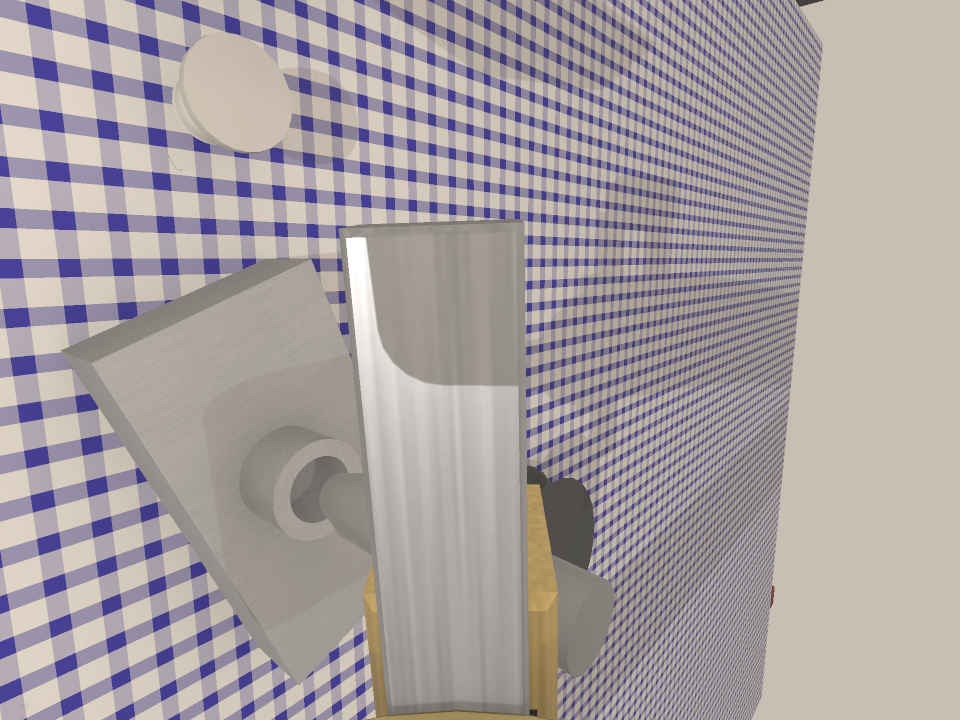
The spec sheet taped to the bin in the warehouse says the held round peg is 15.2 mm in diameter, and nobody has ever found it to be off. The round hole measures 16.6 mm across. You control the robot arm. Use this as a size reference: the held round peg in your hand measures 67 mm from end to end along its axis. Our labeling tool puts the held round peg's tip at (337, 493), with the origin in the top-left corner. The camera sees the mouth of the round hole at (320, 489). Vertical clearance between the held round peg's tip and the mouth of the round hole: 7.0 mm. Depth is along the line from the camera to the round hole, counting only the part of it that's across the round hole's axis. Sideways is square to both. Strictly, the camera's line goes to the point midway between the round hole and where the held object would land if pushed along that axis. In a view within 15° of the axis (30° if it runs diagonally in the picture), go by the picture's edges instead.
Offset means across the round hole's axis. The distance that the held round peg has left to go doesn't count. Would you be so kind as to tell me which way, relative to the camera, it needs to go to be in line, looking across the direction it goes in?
Away from the camera
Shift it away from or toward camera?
Away
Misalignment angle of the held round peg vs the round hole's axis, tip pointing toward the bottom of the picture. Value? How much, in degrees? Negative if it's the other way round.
-1.4
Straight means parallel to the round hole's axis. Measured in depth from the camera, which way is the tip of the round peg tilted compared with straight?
Toward the camera
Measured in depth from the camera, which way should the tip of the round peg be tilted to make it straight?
Away from the camera
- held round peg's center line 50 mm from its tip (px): (505, 582)
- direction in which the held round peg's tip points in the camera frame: [-0.76, -0.15, 0.63]
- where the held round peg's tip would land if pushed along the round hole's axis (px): (320, 485)
